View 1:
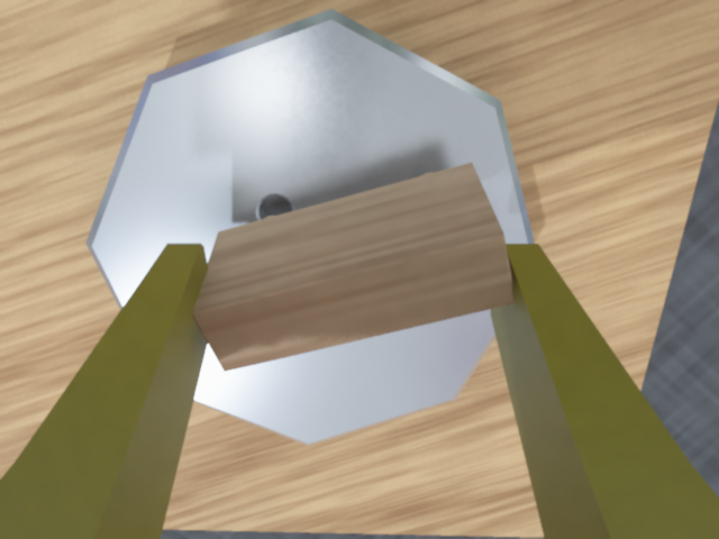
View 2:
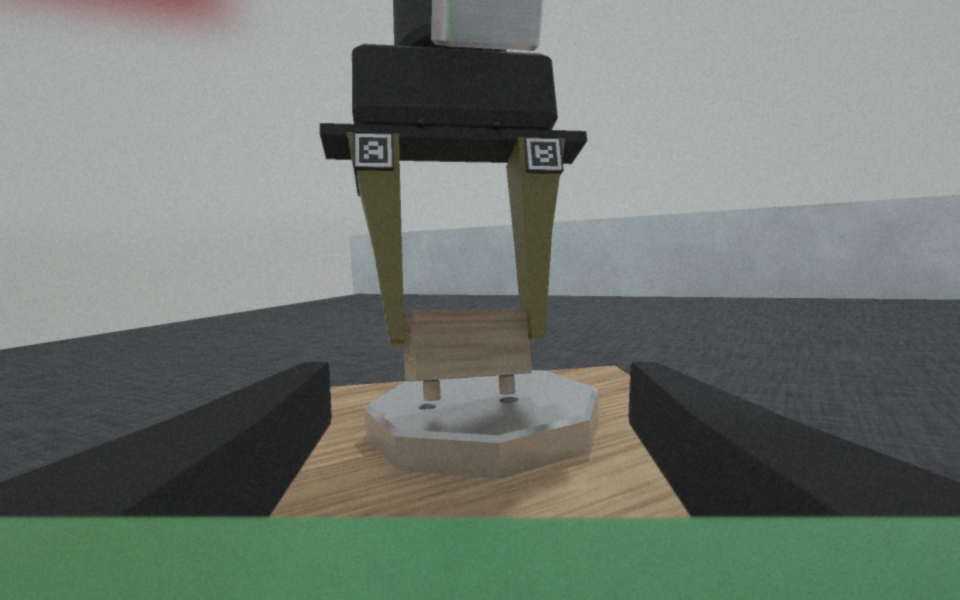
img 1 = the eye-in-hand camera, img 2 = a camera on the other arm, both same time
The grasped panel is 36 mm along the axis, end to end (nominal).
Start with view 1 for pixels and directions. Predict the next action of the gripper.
Swing the grasped panel's back end 14 degrees toward the top of the picture, pivoting on its leading end. Roll it 21 degrees clockwise, as seen from its back end. Move the grasped panel 0.9 mm right and 3.0 mm toward the bottom of the picture. Then slide it straight in.
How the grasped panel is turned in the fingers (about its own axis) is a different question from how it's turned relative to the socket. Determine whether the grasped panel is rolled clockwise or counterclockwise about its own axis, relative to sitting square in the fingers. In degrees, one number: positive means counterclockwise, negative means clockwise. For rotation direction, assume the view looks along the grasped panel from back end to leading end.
+16
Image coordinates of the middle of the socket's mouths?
(354, 217)
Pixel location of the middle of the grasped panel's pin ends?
(350, 207)
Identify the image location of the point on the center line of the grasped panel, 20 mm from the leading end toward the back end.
(352, 257)
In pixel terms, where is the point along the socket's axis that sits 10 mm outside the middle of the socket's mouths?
(356, 229)
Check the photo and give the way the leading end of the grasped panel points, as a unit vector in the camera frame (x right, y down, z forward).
[-0.02, -0.56, 0.83]
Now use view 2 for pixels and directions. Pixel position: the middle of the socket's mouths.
(468, 403)
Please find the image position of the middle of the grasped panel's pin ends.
(471, 397)
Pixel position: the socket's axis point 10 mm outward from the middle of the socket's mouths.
(467, 380)
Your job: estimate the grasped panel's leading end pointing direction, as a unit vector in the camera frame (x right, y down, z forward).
[0.06, 0.99, -0.13]
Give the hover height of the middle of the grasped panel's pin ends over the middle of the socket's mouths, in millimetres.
3.4
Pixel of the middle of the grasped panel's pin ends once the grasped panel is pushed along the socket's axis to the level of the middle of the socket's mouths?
(471, 405)
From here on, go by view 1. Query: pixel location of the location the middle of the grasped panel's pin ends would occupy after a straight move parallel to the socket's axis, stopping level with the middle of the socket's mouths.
(350, 204)
